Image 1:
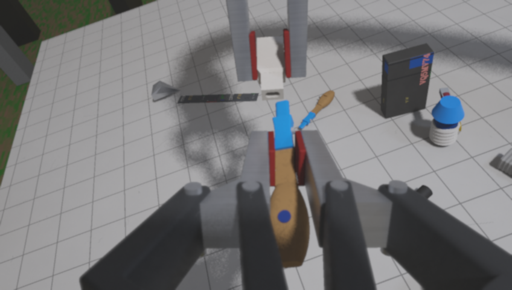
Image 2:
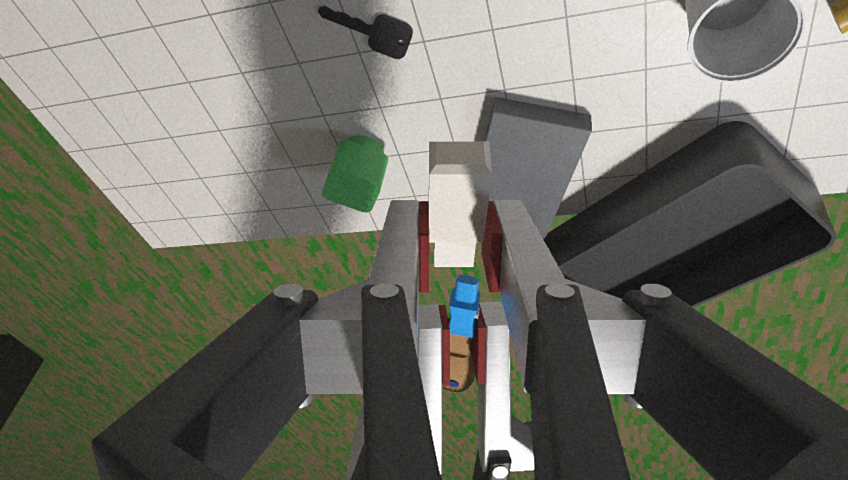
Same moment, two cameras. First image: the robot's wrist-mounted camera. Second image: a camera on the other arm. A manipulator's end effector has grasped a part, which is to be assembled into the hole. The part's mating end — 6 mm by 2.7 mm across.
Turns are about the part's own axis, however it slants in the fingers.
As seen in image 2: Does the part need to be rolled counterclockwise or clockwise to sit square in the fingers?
counterclockwise

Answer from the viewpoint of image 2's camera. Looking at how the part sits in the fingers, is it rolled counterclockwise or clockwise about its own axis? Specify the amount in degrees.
15 deg clockwise

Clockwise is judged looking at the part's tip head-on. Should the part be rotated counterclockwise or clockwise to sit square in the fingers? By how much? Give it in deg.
15 deg counterclockwise
